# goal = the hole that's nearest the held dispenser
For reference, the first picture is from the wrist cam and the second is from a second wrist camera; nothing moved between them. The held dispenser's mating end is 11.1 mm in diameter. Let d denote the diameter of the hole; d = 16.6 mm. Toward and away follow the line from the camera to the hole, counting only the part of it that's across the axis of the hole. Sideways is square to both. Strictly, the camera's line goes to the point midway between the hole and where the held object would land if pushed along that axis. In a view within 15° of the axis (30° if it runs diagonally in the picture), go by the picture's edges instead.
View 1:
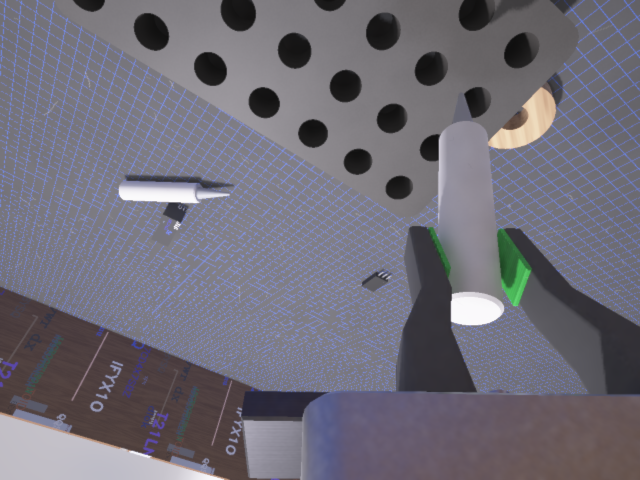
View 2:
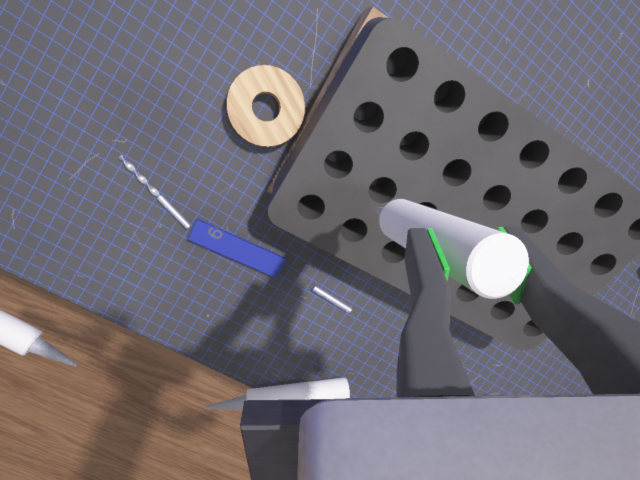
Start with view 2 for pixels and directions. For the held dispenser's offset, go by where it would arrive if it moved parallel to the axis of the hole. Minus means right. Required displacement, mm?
-5.9 mm
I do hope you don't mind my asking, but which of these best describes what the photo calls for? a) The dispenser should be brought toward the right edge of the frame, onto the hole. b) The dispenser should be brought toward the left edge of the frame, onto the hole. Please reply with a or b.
a
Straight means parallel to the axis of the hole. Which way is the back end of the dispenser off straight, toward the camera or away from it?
Toward the camera, by 12°.
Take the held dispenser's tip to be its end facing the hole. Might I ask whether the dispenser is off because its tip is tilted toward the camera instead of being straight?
No
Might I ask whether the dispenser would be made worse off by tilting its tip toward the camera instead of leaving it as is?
No
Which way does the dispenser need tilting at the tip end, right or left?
Right
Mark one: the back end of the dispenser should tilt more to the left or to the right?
left
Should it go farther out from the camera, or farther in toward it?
Farther out from the camera, 4.7 mm.
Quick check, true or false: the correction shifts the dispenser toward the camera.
False
